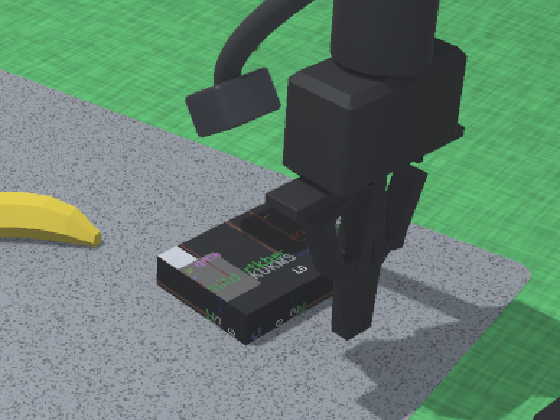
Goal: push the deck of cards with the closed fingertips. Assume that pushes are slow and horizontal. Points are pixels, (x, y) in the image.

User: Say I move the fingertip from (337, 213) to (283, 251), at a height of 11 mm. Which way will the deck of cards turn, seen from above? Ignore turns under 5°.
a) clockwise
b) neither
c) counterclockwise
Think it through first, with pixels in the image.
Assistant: In the image, it goes mostly left.
The center of mass is at (265, 264).
The push's line passes through the center of mass.
Pushing left, through the center of mass, slides it with almost no turn.
Answer: b
